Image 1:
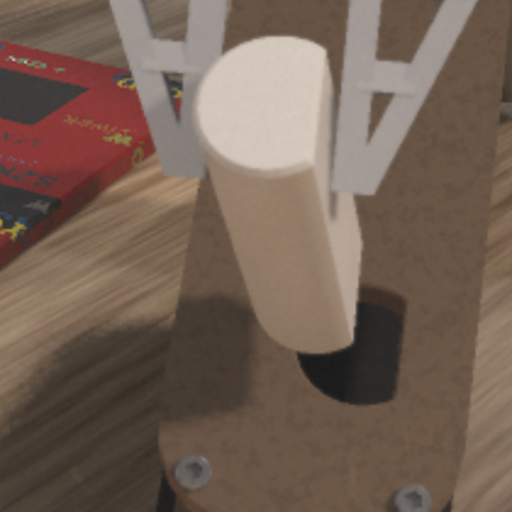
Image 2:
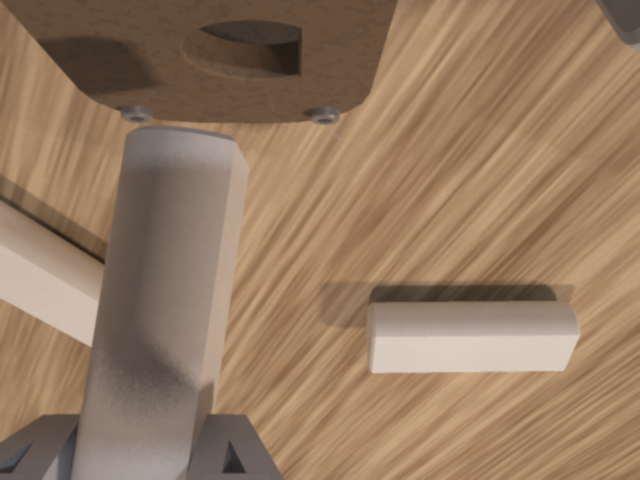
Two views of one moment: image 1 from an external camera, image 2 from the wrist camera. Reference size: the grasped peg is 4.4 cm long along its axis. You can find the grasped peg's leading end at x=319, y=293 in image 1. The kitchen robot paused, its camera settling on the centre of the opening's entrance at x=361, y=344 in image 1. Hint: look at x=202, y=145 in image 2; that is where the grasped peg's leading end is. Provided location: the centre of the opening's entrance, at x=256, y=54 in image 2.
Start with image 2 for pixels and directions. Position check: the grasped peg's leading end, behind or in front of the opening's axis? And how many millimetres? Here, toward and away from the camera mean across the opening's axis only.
0 mm
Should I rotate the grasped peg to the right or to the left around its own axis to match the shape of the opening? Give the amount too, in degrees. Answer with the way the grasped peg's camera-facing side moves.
right, 1.9°
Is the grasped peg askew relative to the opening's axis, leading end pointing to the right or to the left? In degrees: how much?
right, 7.2°
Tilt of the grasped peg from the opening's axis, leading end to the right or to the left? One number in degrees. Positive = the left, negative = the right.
-7.2
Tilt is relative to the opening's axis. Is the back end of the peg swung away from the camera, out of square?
Yes
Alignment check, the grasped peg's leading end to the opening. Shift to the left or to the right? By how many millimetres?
right, 6 mm
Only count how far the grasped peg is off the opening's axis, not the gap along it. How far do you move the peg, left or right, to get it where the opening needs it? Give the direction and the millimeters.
6 mm right
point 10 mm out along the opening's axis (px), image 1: x=365, y=307
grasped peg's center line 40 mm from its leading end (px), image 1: x=277, y=122
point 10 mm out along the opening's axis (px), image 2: x=255, y=142
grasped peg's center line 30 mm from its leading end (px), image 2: x=159, y=428
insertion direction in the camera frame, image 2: [0.00, -0.99, 0.14]
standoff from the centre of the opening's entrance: 11 mm
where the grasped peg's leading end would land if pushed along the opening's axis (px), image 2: x=204, y=50
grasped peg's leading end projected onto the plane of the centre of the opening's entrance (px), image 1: x=316, y=332
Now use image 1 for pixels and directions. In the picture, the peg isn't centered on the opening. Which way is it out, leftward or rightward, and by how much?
Leftward, 6 mm
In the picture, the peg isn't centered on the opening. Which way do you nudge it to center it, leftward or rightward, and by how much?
Rightward, 6 mm
